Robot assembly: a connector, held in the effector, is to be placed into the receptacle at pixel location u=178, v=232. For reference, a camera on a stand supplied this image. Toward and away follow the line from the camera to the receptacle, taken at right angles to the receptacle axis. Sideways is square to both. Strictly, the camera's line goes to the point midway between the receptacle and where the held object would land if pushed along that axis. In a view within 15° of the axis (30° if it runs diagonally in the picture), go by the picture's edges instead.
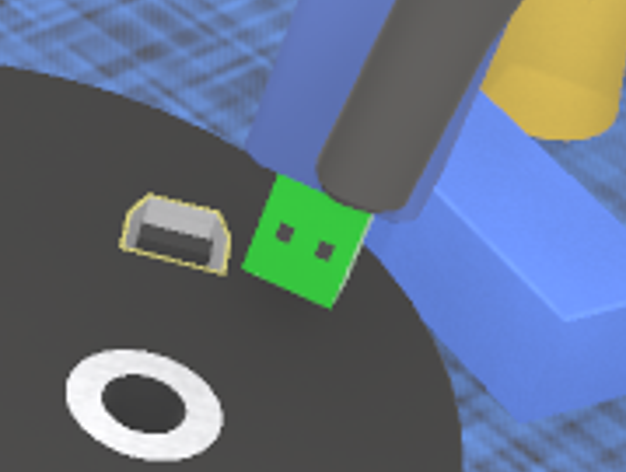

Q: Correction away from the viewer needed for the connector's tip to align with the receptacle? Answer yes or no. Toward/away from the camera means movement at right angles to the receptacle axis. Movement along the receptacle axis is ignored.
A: yes
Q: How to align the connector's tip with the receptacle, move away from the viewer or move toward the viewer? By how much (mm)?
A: away, 2.8 mm
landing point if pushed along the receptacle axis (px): (291, 288)
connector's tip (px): (299, 267)
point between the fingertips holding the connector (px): (361, 128)
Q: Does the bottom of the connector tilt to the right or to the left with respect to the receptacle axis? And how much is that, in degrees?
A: left, 2°
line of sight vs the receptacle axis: 52°
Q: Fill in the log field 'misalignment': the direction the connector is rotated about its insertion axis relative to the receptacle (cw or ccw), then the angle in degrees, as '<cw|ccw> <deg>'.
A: cw 14
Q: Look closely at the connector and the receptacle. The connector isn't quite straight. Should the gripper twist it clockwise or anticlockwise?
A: anticlockwise
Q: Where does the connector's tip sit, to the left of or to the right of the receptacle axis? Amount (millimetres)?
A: right, 10.6 mm
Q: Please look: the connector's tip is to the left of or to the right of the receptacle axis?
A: right
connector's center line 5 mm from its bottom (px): (316, 224)
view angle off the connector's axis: 51°
